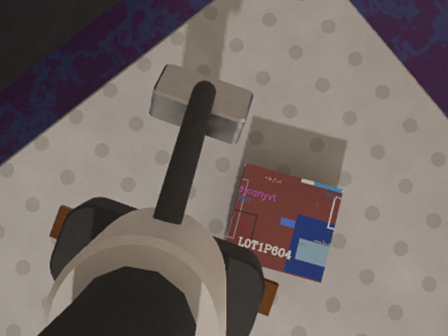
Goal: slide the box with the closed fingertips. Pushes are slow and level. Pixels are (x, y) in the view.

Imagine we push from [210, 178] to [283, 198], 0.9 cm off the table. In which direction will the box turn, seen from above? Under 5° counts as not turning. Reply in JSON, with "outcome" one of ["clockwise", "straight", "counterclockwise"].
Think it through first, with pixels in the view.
In the view, it goes mostly right.
The center of mass is at [281, 220].
The push's line passes above the center of mass.
Pushing right, above the center of mass, turns it clockwise.
Answer: {"outcome": "clockwise"}
